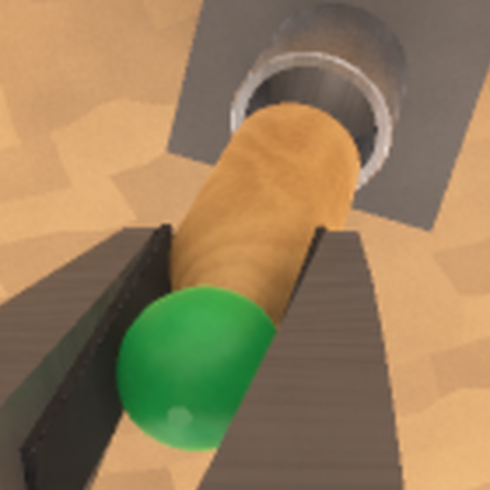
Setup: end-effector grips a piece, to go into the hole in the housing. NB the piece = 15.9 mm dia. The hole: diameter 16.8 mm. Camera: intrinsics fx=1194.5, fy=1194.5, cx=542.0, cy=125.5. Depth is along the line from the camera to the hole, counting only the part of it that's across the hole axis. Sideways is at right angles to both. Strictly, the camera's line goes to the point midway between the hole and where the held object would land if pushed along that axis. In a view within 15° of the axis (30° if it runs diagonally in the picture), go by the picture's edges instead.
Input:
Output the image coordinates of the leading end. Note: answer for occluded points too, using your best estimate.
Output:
(295, 162)

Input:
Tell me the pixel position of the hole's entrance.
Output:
(310, 128)

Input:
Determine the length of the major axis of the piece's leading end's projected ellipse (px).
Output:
124 px

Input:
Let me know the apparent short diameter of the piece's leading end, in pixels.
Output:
109 px

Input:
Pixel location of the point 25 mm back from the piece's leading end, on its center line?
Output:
(248, 264)

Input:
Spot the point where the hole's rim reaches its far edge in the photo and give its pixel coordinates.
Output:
(286, 182)

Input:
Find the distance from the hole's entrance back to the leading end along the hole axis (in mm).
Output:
6.2 mm

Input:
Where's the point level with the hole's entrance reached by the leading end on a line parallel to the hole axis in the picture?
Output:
(304, 141)

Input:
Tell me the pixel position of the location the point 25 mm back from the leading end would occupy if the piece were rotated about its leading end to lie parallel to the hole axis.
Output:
(248, 264)

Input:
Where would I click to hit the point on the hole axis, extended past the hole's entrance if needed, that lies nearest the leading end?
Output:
(301, 148)

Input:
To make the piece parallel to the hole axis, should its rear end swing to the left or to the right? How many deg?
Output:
0 deg

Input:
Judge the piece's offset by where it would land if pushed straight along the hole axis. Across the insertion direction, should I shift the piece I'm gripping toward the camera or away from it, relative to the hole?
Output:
I should shift it toward the camera.
